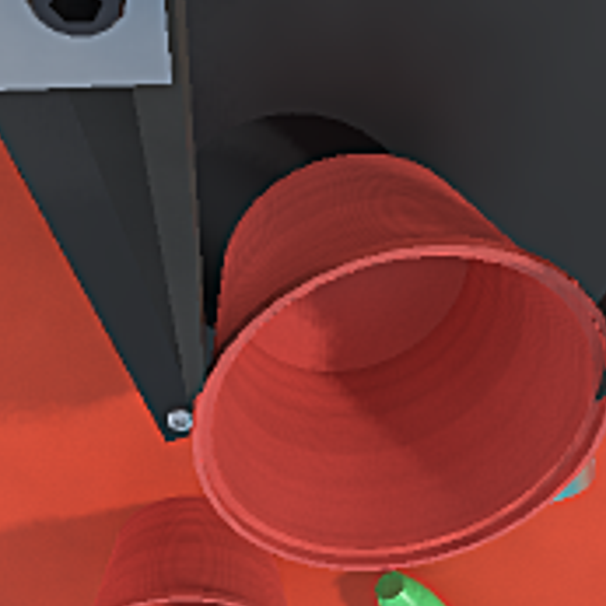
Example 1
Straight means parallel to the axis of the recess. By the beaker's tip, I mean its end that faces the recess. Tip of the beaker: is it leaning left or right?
Left.

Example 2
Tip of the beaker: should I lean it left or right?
Right.

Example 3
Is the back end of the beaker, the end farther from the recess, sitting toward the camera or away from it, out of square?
Away from it

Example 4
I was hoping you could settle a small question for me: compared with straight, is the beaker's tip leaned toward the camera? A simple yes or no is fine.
Yes

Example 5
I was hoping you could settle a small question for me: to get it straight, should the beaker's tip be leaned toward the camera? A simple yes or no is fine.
No

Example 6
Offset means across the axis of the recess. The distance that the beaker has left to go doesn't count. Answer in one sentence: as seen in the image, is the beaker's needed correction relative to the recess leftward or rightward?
Its needed correction is leftward.
